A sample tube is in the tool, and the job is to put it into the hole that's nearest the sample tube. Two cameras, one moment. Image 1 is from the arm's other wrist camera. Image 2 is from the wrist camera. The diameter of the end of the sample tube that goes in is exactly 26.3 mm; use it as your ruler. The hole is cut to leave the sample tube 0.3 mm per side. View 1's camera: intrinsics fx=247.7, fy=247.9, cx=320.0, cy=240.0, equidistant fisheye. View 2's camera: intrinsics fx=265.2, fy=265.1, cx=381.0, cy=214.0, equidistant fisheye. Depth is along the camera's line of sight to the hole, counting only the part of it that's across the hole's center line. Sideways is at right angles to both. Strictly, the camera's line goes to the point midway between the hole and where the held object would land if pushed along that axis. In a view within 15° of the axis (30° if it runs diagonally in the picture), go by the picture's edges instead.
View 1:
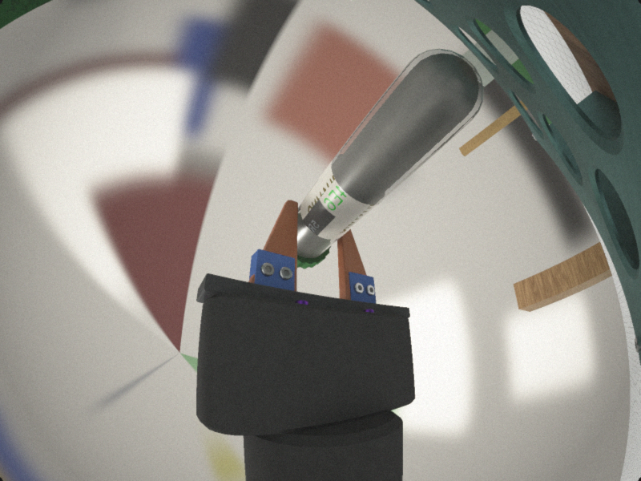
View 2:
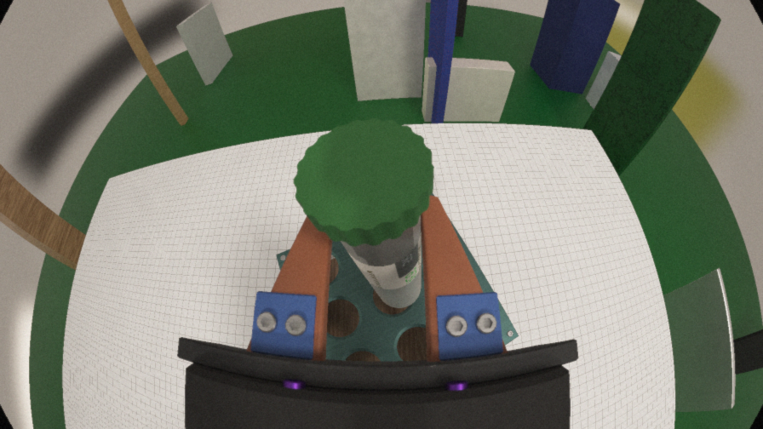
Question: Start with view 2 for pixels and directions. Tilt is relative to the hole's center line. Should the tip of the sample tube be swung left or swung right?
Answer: It should be swung left.

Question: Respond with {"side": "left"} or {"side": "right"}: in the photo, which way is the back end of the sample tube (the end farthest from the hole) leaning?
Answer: {"side": "left"}

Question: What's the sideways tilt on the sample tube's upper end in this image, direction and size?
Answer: Left, 5°

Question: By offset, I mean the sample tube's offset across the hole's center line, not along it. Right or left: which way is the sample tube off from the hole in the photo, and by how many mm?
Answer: Right, 5.6 mm
